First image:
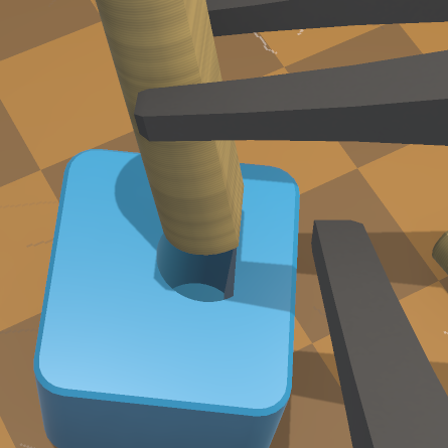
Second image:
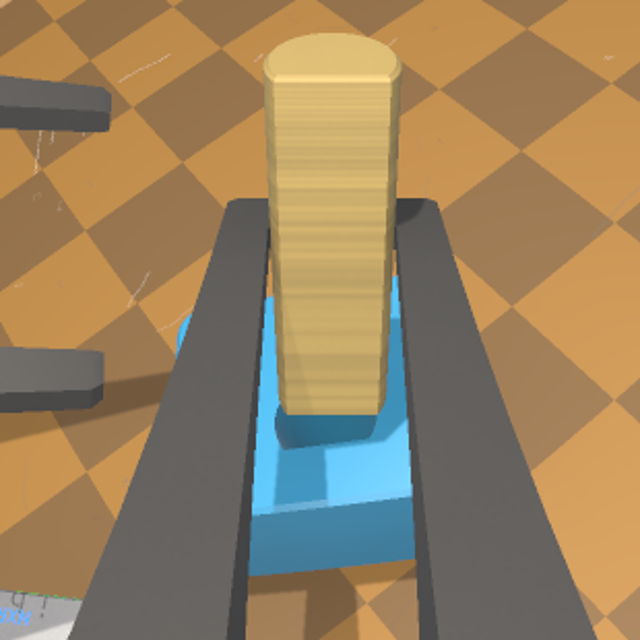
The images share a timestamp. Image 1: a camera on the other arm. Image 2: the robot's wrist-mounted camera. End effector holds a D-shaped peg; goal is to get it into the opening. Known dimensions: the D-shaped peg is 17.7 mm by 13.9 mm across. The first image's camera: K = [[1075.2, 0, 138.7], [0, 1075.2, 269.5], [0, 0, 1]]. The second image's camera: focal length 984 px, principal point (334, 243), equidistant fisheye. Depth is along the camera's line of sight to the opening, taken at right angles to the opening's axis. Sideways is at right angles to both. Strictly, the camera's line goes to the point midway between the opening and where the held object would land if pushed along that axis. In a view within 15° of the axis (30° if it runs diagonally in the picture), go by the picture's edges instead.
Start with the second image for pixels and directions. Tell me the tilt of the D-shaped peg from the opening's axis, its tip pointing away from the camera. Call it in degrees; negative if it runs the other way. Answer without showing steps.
-9
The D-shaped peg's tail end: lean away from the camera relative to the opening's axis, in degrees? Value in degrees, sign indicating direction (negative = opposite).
+9
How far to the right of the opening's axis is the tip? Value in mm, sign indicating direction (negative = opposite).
+3
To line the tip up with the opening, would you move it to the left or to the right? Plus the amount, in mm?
3 mm left
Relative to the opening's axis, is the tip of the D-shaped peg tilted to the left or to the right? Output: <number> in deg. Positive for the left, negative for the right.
+18
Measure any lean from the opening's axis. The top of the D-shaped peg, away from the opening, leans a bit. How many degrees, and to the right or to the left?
18° to the right
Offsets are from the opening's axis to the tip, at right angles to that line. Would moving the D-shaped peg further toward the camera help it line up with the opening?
No
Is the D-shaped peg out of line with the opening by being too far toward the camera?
Yes
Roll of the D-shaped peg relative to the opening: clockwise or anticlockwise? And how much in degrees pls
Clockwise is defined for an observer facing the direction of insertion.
0°
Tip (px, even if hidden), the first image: (213, 219)
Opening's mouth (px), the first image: (206, 256)
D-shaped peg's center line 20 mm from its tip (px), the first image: (191, 132)
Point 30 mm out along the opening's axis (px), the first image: (221, 164)
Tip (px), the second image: (332, 394)
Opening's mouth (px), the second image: (325, 417)
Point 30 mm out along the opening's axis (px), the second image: (276, 325)
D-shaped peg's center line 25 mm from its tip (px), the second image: (332, 275)
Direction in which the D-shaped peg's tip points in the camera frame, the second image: [0.00, 0.80, 0.60]
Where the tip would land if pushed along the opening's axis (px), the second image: (343, 416)
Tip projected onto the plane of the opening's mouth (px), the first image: (209, 241)
